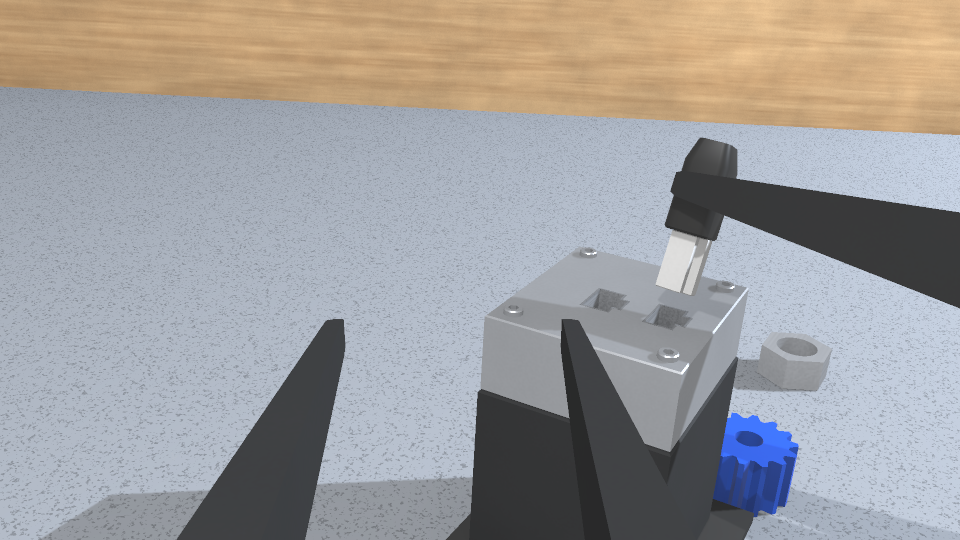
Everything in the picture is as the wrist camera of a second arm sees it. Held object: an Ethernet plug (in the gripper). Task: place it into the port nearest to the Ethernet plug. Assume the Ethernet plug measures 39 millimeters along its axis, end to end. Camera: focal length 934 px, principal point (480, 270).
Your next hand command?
Tilt the Ethernet plug's back end 9 deg left and 19 deg towards the camera, pivoting on its lower end. Move the Ethernet plug 0.8 mm left and 0.6 mm away from the camera. Then guide it straight in.

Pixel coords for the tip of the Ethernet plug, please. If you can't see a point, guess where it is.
(672, 289)

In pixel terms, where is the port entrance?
(665, 316)

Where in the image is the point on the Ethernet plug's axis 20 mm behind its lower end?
(696, 215)

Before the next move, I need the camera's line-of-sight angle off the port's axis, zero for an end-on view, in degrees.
65 deg

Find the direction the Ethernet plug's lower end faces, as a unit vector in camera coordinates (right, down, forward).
[-0.28, 0.95, 0.11]

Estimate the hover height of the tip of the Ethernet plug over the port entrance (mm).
8.3 mm

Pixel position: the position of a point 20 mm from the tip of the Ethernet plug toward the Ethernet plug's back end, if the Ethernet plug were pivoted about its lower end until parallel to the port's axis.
(683, 217)

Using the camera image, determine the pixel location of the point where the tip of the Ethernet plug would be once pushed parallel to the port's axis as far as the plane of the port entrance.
(668, 318)

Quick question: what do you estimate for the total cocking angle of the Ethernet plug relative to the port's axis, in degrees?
21 deg
